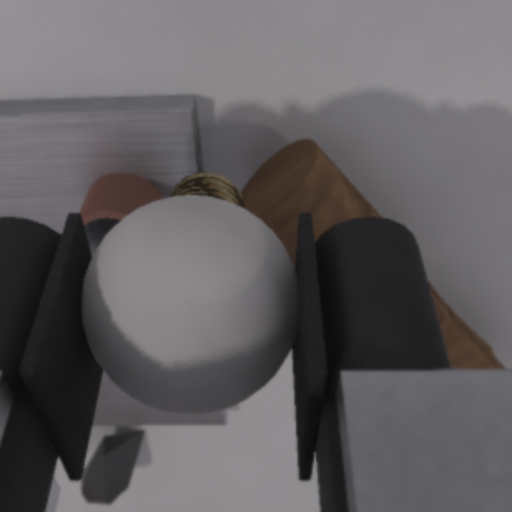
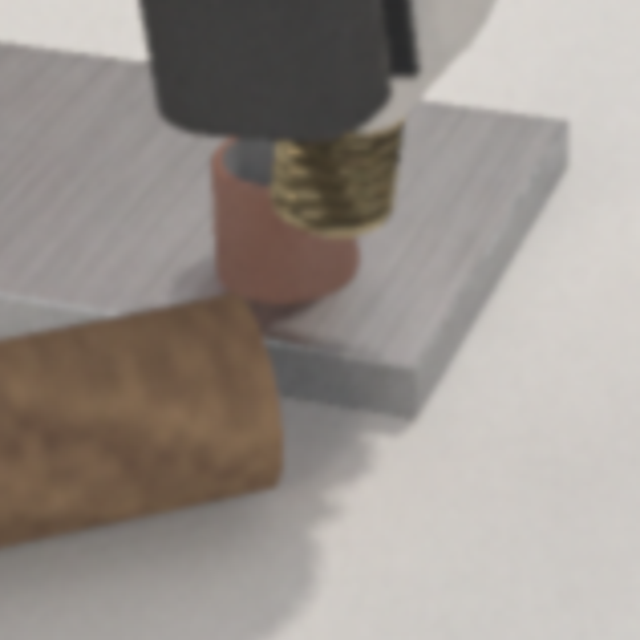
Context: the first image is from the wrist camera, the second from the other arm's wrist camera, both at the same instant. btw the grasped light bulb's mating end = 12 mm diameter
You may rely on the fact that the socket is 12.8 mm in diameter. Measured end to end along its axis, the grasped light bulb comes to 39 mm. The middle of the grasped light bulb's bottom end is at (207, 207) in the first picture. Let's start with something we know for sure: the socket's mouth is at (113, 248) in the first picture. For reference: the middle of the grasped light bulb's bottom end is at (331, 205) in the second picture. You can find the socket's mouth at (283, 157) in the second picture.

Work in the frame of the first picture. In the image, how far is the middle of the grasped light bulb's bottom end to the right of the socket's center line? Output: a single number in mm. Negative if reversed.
13.2
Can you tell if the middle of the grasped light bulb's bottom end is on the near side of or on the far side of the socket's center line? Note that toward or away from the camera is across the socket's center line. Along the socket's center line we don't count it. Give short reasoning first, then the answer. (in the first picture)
The first picture: leading end at (207, 207), socket at (113, 248)
The second picture: leading end at (331, 205), socket at (283, 157)
Let g be the gap along the axis, d the offset away from the first picture's camera, and s the offset to the right in the first picture
s ≈ 13.2 mm
In the first picture it looks -10.5 mm out along the axis: 0.63 g + 0.78 d - 0.07 s = -10.5
In the second picture it looks -4.8 mm out along the axis: 0.88 g + 0.31 d - 0.36 s = -4.8
Solving: g = 6.0 mm, d = -17.1 mm
Answer: near side
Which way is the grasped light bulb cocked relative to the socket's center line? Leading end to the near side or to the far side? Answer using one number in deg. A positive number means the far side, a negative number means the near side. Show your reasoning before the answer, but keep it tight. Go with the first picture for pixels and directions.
Leading end at (207, 207)
30 mm back along its center line: (190, 319)
If it were straight, that would be at (187, 347)
The difference has a component of 26.3 px to the near side
At about 6.24 px/mm, that's 26.3 / 6.24 = 4.2 mm
Its back end leans asin(4.2 / 30) = 8° that way, so its leading end points to the far side
Answer: 8
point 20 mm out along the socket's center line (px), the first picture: (87, 328)
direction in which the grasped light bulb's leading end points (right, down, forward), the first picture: [0.00, -0.54, 0.84]
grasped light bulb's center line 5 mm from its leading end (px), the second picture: (337, 161)
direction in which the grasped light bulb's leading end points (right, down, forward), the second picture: [-0.06, 0.80, 0.60]
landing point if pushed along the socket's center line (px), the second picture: (332, 258)
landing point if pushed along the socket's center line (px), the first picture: (209, 187)
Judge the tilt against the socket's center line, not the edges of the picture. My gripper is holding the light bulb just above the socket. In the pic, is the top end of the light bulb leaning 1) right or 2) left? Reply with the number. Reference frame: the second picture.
1
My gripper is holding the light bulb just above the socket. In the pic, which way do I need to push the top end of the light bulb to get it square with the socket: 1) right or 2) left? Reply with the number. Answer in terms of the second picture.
2
